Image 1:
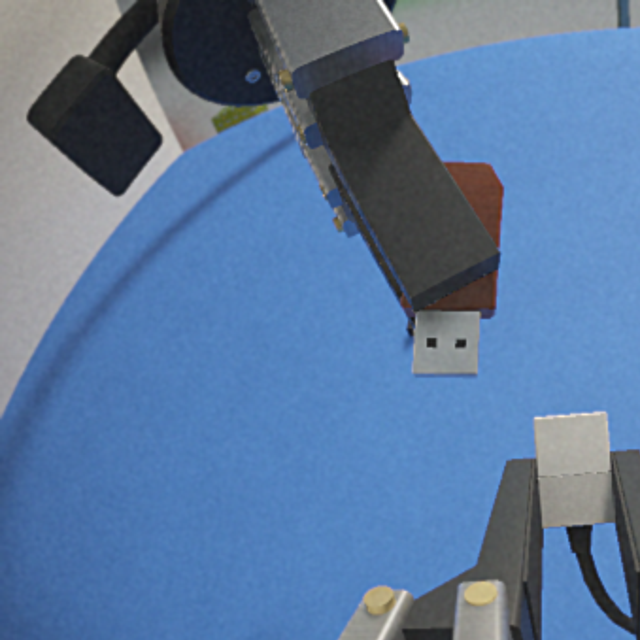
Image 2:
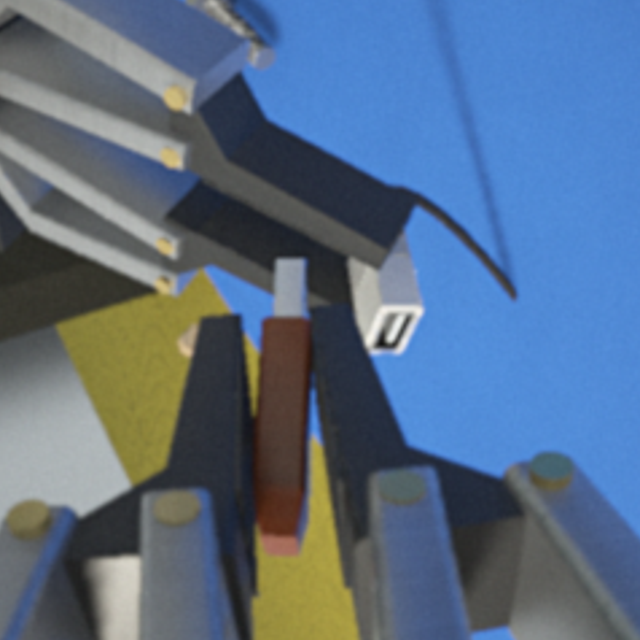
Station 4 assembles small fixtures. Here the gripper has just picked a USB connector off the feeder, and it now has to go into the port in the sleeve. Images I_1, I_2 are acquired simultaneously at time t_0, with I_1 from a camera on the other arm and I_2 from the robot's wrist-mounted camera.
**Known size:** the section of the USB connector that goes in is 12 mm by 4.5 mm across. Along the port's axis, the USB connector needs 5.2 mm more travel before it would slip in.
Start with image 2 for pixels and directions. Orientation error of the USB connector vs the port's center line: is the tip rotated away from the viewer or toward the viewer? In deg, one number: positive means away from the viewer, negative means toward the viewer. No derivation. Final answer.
-2.9
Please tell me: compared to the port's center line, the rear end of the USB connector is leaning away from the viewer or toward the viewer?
away
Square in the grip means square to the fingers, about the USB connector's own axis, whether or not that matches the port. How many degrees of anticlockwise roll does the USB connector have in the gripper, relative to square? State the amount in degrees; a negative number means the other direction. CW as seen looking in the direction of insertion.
0.2
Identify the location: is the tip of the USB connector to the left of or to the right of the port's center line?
left
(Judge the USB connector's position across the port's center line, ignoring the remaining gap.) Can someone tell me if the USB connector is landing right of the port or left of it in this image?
It's landing left of it.
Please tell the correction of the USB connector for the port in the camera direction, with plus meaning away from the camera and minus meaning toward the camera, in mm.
+28.5 mm
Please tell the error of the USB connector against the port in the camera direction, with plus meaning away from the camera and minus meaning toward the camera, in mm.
-28.5 mm
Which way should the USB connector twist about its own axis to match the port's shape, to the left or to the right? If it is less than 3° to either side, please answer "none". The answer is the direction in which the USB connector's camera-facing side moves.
right
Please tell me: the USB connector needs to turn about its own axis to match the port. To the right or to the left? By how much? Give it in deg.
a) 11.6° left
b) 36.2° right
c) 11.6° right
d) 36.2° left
c
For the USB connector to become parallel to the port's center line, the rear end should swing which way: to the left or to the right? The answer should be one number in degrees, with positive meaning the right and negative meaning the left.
7.5
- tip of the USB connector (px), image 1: (445, 376)
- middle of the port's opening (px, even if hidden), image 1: (570, 418)
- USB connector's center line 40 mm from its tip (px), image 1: (460, 183)
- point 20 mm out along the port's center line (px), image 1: (563, 334)
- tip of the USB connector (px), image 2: (292, 279)
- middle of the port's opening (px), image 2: (392, 331)
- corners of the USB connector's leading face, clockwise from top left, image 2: (276, 257), (304, 258), (306, 299), (280, 298)
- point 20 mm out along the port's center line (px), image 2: (409, 421)
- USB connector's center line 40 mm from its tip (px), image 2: (281, 519)
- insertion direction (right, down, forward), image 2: [-0.12, -0.81, 0.58]
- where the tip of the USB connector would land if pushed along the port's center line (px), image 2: (289, 254)
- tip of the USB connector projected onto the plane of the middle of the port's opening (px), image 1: (446, 403)
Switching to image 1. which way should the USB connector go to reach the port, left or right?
right
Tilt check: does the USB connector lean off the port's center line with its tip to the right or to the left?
left
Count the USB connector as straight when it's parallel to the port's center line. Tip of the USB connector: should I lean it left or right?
Right.
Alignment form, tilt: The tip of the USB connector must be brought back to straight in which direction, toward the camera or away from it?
The tip must be brought back 6.8° toward the camera.
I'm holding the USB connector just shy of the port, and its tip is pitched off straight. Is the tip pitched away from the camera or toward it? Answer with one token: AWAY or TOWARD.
AWAY
